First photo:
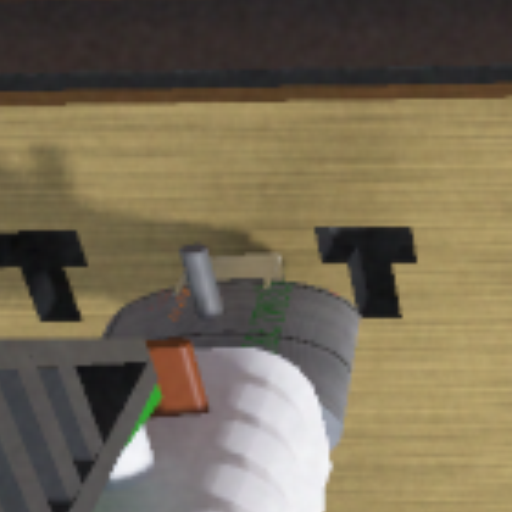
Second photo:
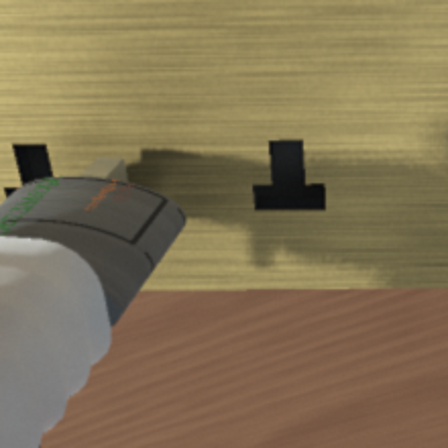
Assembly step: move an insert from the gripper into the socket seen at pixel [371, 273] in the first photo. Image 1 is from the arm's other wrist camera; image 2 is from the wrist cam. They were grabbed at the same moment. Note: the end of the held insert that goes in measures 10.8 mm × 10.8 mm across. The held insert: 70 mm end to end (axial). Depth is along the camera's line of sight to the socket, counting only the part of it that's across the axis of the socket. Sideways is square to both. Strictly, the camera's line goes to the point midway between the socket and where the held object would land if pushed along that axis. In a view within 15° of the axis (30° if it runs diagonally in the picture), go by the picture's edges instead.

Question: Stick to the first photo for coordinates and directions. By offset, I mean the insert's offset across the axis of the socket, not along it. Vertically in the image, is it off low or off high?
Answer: Low
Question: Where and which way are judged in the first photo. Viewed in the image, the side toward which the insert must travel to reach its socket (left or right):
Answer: Right
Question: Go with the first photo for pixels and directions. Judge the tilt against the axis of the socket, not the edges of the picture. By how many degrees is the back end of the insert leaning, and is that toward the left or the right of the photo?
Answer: 9°, toward the right.
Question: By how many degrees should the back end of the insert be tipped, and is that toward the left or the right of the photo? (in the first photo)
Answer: 9°, toward the left.
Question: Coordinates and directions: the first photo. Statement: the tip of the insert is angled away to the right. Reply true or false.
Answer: false
